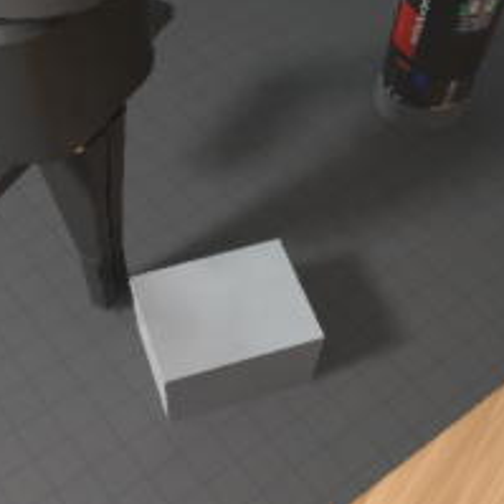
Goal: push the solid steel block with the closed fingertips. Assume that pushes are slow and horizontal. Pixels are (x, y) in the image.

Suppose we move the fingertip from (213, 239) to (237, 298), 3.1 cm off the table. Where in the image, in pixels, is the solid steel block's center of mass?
(223, 332)

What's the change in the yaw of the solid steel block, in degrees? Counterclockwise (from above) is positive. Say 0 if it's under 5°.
-14
